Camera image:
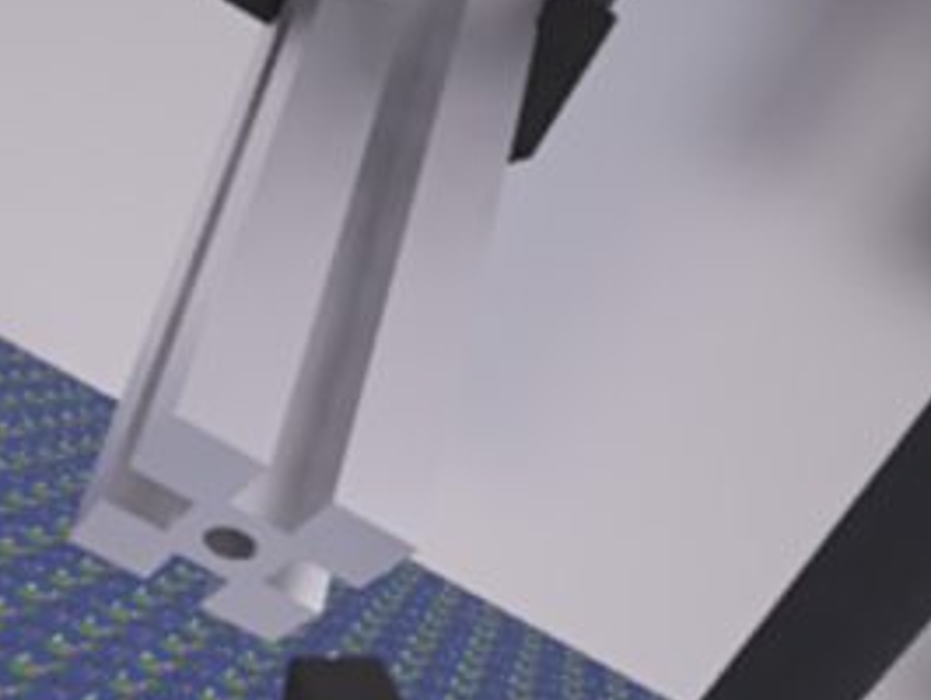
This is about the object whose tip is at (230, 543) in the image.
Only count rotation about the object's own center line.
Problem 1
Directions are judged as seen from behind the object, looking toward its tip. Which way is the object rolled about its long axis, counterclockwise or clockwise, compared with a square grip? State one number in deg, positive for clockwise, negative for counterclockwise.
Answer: -8
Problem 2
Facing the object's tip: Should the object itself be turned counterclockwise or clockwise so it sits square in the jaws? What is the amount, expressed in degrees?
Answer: Counterclockwise, 8°
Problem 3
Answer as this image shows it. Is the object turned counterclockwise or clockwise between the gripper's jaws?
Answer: Clockwise
